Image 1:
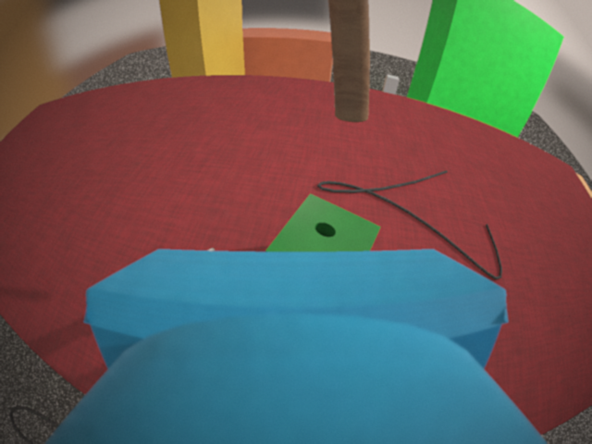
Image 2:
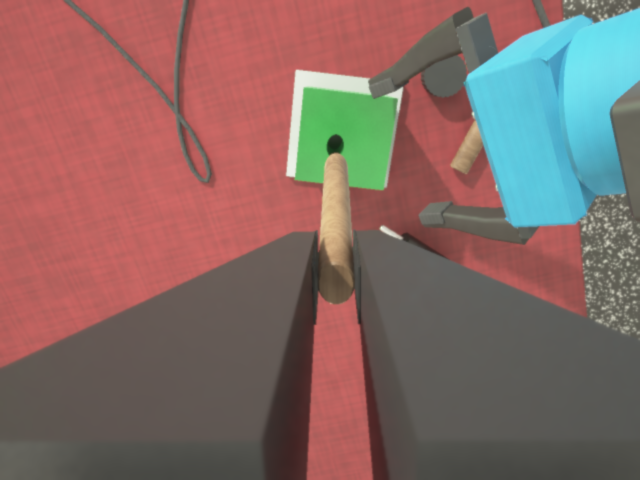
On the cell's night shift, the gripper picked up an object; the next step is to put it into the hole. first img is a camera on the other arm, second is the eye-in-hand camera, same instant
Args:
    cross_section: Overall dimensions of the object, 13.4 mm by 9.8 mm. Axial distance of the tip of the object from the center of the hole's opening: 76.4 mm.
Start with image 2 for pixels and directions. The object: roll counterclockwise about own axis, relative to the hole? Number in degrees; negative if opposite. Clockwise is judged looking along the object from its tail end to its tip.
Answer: 8

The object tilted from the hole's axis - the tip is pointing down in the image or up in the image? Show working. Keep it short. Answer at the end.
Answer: Tip at [336, 168]
50 mm back along its center line: [336, 220]
If it were straight, that would be at [337, 195]
The difference has a component of 25.4 px down in the image
At about 2.99 px/mm, that's 25.4 / 2.99 = 8.5 mm
Its tail end leans asin(8.5 / 50) = 10° that way, so its tip points up in the image
So: up

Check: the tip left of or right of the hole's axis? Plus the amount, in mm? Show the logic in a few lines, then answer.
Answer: Tip at [336, 168], hole at [335, 146]
Gap along the axis ≈ 76.4 mm
Pushed straight in, it lands at [335, 145]
Its miss has a component of 0.1 px right
Scale that way ≈ 1.73 px/mm
Offset = 0.1 / 1.73 = 0.1 mm
So: 0.1 mm right
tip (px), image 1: [351, 117]
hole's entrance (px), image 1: [325, 229]
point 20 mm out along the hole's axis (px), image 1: [330, 208]
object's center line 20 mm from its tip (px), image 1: [351, 69]
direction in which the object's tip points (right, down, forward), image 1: [0.11, 0.66, 0.74]
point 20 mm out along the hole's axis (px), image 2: [335, 151]
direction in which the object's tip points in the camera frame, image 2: [0.03, -0.49, 0.87]
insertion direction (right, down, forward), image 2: [0.03, -0.33, 0.94]
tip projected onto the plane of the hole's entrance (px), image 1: [326, 230]
